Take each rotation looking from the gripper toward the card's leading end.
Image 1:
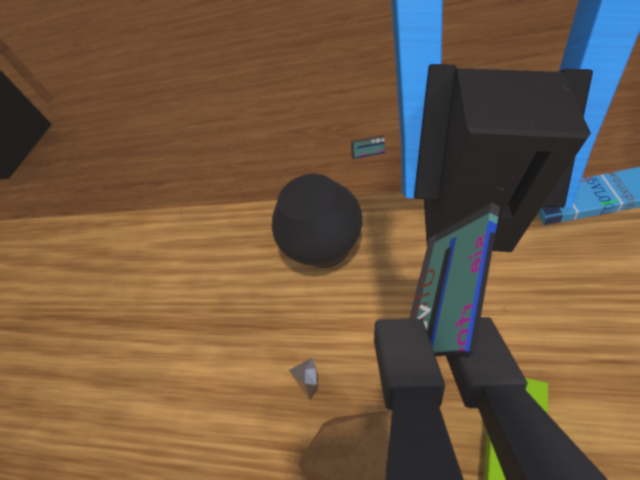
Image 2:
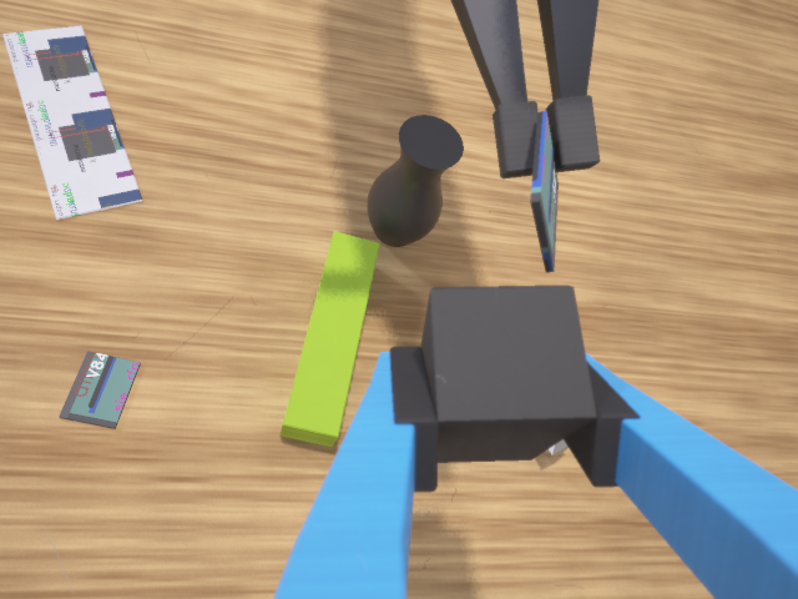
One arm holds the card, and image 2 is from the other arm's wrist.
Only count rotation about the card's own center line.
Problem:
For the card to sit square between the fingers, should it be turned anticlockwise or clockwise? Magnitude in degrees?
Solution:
Anticlockwise, 18.9°
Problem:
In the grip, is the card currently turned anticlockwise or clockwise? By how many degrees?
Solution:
Clockwise, 18.9°
